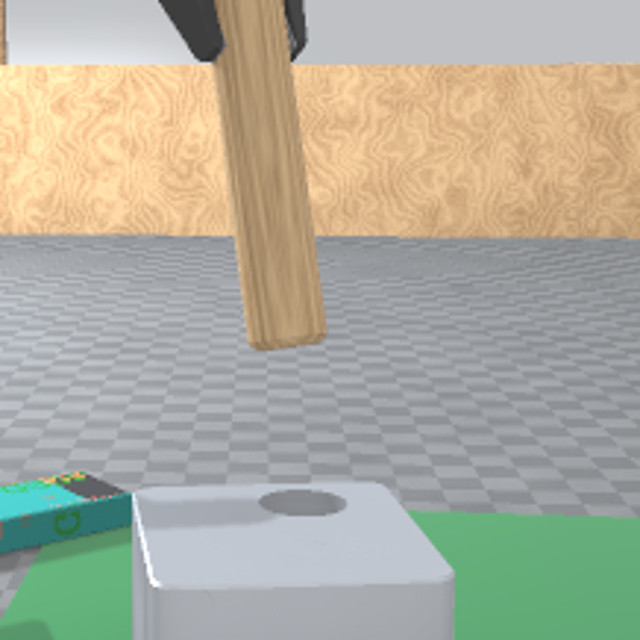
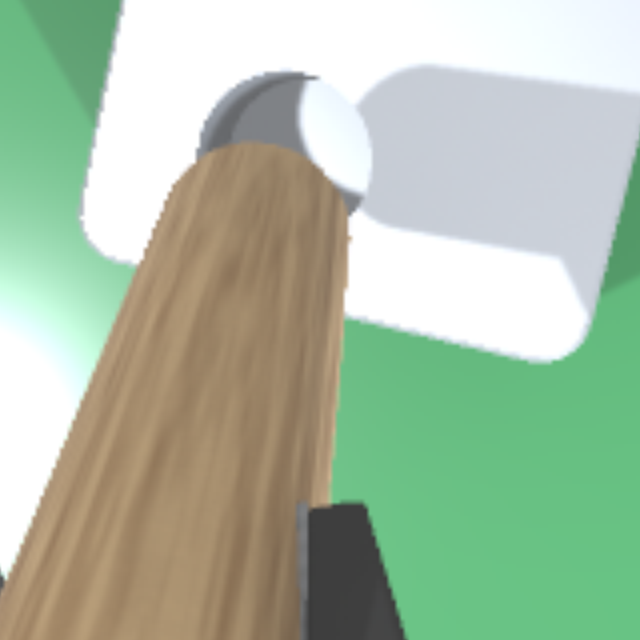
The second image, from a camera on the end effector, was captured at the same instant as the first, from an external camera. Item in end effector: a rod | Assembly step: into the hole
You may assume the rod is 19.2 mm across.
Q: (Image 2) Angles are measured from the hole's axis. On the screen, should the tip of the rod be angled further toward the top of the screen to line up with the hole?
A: No

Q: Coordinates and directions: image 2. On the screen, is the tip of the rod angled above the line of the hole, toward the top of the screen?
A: Yes

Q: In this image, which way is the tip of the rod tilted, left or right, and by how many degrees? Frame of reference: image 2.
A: Left, 3 degrees

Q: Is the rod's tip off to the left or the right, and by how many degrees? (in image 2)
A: The left, 3°

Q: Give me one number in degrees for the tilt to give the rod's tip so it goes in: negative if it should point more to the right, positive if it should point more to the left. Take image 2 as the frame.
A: -3°

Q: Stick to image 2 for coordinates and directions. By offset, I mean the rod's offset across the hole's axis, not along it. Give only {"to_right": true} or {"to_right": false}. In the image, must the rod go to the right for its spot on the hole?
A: {"to_right": false}

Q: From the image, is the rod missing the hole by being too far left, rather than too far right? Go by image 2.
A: No

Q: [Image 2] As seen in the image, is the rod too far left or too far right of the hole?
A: Too far right

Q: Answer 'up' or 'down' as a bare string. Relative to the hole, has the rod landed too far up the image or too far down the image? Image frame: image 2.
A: down

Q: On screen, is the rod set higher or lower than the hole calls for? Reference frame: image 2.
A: lower
